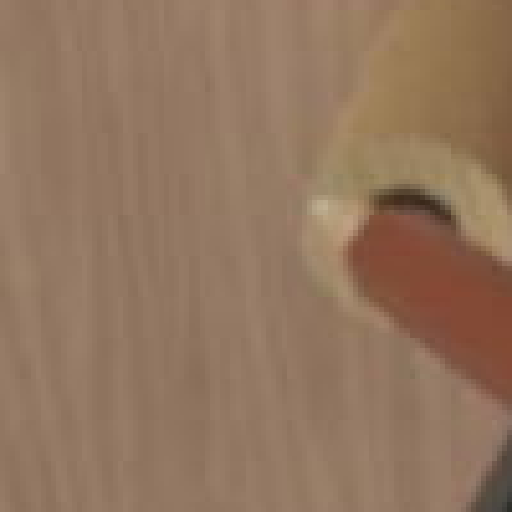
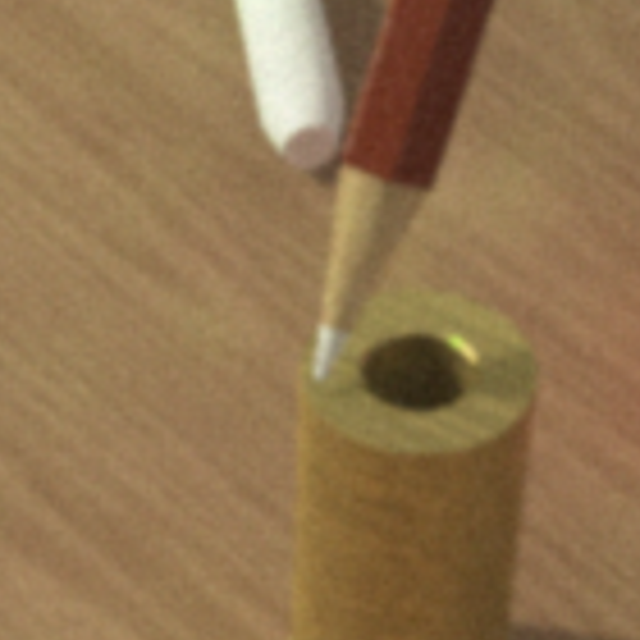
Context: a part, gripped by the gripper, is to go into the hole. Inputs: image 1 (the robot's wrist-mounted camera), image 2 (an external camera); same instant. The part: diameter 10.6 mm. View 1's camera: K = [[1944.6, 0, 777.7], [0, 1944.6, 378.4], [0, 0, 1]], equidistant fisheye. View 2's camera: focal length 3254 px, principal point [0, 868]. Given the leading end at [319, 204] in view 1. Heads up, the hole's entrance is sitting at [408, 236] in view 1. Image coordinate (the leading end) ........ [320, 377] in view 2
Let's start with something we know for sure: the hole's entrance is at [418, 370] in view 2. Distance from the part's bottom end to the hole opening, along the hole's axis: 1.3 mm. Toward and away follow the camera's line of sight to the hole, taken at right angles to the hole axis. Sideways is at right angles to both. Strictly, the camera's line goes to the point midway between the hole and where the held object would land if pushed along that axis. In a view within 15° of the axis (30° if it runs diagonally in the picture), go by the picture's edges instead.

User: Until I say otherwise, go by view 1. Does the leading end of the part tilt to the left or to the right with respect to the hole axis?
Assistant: Left
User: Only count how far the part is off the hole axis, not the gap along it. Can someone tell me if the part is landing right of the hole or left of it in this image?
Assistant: It's landing left of it.
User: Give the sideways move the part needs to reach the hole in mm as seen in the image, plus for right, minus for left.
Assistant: +10.4 mm
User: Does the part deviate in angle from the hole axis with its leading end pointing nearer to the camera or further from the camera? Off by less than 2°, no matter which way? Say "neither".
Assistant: Further
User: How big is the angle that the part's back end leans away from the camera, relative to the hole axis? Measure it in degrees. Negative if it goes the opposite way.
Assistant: -24
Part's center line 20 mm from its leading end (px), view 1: [385, 249]
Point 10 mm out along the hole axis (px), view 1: [393, 281]
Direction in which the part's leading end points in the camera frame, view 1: [-0.53, -0.31, 0.79]
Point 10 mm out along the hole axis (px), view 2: [423, 296]
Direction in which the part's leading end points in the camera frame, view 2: [-0.27, 0.88, 0.38]
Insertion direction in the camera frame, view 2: [0.05, 0.62, 0.79]
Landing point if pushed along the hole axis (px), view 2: [319, 387]
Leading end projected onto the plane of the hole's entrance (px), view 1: [321, 198]
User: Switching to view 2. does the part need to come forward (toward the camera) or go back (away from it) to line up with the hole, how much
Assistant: back, 3.1 mm
